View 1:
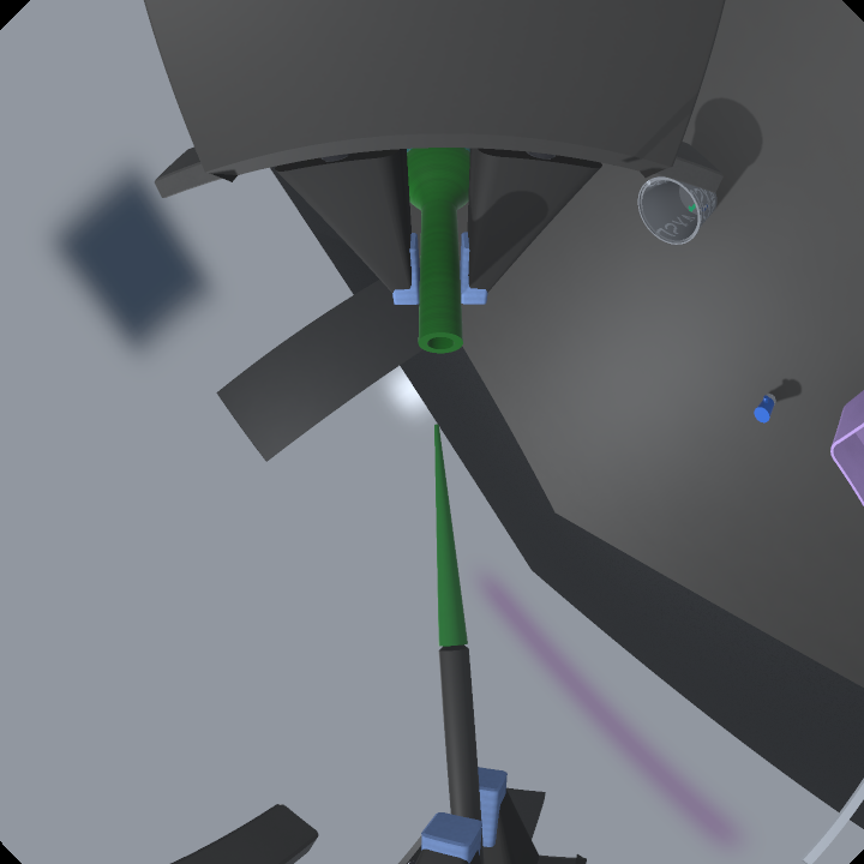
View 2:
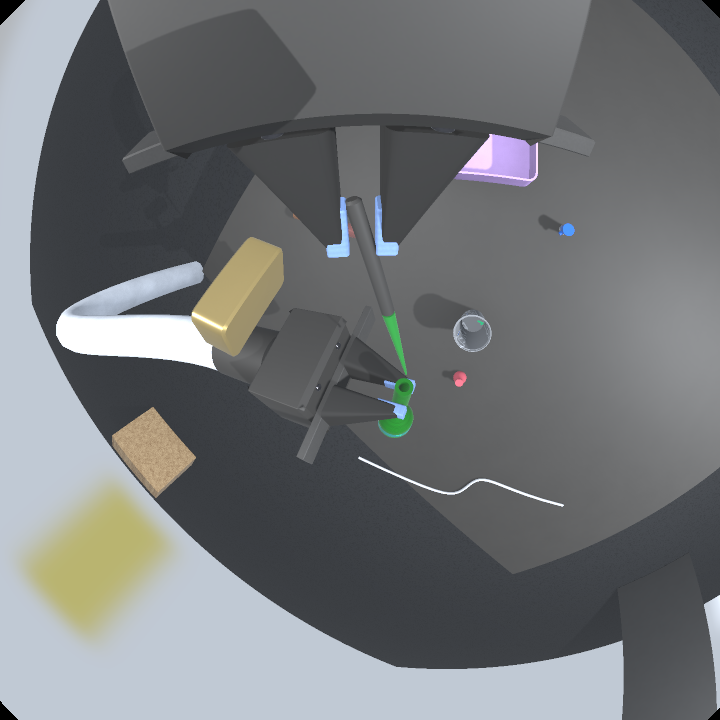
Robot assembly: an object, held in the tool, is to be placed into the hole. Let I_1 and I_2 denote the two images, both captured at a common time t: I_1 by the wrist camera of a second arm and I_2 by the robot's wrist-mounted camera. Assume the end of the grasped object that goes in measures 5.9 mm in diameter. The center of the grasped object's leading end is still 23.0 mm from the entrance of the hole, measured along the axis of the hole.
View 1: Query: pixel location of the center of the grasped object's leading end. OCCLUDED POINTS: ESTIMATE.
[436, 425]
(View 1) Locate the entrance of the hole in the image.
[440, 343]
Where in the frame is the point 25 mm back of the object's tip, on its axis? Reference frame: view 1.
[444, 523]
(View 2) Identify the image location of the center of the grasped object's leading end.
[406, 373]
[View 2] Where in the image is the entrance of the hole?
[404, 386]
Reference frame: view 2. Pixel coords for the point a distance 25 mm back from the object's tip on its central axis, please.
[398, 347]
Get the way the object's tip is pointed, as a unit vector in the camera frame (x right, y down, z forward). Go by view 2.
[0.26, 0.55, 0.79]
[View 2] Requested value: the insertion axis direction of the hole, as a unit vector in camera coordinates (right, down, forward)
[0.03, 0.42, 0.91]
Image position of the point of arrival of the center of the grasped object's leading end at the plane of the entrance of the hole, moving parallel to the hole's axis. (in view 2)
[402, 388]
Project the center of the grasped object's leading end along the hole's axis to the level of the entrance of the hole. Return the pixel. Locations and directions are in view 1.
[436, 342]
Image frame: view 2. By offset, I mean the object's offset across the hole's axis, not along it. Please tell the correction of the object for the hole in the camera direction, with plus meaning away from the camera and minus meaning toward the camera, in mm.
+1.1 mm
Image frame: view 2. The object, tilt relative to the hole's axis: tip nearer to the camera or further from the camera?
Nearer
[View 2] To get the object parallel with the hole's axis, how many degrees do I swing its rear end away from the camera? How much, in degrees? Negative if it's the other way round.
-5
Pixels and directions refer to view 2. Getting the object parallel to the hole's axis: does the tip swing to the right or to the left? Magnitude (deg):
16 deg left
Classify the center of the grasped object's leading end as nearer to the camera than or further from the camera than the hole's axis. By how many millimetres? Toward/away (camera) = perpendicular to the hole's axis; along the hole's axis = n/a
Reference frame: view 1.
0.7 mm nearer
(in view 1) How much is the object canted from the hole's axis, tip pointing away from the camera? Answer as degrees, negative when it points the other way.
16
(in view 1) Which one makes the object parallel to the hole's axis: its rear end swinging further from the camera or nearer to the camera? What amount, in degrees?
16 deg further
